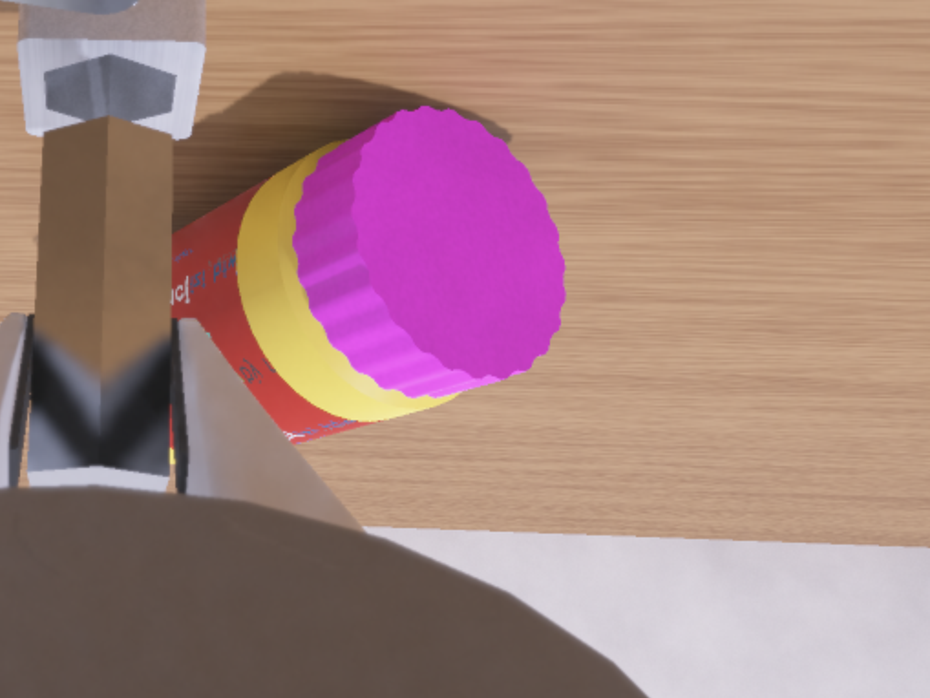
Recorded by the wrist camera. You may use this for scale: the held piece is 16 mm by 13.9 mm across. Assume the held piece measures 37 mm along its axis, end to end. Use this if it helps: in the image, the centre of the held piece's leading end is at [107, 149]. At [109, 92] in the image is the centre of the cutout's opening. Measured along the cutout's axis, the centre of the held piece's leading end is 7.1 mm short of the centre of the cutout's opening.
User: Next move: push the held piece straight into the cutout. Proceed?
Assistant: Yes. It's lined up and straight, so slide it straight in.
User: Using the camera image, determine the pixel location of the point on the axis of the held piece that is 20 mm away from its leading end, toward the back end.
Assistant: [102, 321]
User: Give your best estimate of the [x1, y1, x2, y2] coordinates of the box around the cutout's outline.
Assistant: [44, 55, 176, 125]
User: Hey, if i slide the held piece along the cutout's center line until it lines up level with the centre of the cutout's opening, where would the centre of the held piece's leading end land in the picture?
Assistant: [109, 92]
